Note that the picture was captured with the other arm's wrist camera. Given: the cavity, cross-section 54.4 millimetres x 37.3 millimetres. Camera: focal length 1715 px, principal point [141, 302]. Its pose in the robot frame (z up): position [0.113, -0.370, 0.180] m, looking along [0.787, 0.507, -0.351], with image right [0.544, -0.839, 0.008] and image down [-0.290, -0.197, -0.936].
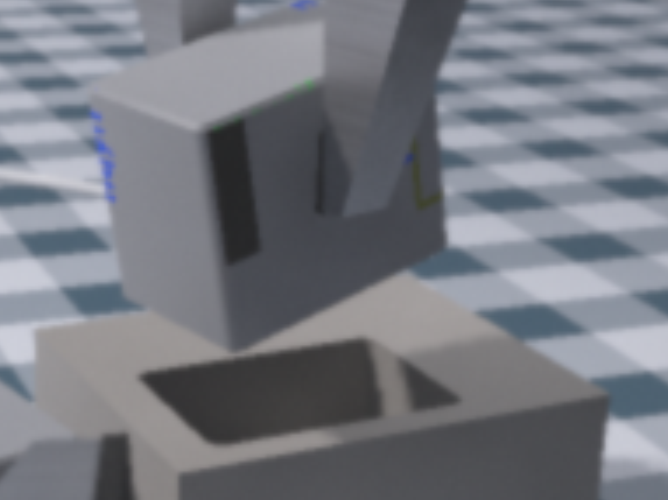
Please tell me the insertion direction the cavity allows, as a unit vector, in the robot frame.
[0.00, 0.00, -1.00]
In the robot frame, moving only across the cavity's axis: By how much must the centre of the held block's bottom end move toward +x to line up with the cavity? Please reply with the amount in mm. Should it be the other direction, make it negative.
0.3
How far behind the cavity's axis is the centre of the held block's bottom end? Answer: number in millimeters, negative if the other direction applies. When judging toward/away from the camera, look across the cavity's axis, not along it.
1.3
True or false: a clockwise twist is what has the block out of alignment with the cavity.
False
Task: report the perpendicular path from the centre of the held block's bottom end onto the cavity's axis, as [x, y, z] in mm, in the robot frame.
[0.3, -3.3, 0.0]
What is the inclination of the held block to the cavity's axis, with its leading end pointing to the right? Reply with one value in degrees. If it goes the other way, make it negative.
8
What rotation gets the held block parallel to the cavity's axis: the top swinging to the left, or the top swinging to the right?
right
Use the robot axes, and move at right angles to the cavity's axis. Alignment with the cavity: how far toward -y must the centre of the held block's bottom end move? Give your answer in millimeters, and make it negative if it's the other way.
3.3
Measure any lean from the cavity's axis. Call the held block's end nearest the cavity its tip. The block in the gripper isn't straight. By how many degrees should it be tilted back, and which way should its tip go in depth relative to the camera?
8°, tip toward the camera
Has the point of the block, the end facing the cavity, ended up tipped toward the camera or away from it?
Away from it
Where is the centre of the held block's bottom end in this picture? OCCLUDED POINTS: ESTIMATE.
[285, 273]
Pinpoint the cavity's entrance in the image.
[297, 387]
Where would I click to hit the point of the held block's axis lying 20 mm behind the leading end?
[273, 178]
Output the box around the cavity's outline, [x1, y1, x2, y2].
[131, 336, 468, 448]
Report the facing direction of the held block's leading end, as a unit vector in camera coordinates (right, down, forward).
[0.15, 0.88, 0.46]
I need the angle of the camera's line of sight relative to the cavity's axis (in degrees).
67
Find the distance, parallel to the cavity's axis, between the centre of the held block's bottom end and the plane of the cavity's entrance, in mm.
23.2 mm
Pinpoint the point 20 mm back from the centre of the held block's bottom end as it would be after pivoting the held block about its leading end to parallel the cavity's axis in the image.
[289, 172]
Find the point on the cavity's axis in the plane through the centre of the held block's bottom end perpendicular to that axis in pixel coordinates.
[301, 276]
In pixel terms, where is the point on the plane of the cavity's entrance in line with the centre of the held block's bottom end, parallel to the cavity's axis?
[281, 384]
